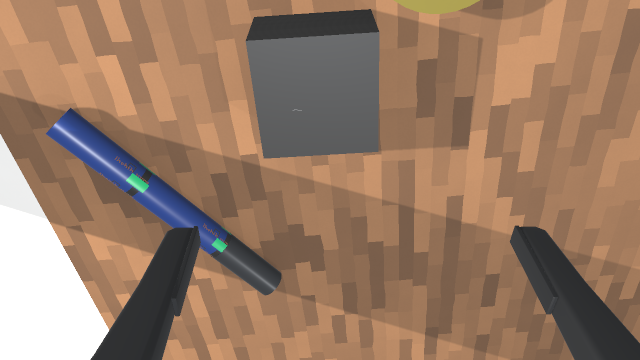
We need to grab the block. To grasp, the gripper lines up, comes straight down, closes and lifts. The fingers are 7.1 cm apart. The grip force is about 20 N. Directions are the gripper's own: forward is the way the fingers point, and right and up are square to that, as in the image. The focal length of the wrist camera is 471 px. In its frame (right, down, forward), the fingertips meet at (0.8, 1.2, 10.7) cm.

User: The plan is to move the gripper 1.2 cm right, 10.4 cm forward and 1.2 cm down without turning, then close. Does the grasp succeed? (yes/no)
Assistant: no
